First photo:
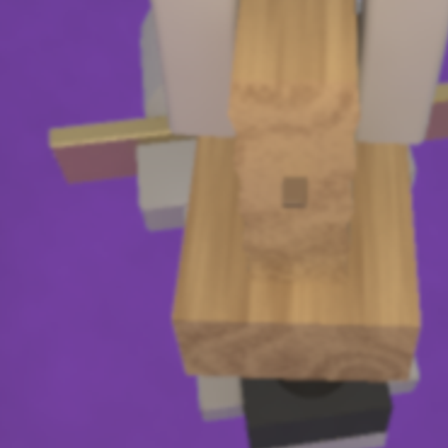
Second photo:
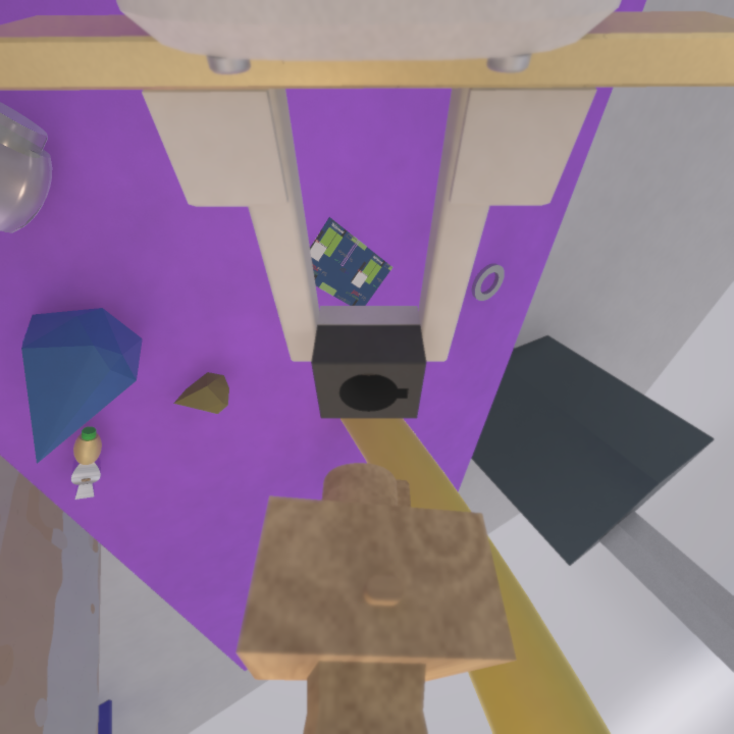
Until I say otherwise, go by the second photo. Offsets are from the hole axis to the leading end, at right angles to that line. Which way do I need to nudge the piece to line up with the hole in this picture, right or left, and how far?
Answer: Right, 2 mm
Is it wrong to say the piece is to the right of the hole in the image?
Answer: Yes
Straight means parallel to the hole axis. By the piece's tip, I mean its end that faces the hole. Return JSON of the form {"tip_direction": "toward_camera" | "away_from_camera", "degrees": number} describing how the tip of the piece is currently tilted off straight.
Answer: {"tip_direction": "away_from_camera", "degrees": 2}
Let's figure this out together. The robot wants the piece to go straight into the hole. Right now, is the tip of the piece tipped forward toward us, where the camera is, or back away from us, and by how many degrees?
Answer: Back away from us, 2 degrees.
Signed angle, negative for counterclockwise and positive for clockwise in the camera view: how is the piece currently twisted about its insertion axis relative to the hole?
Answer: 10°
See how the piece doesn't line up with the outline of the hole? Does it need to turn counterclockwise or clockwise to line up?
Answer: counterclockwise
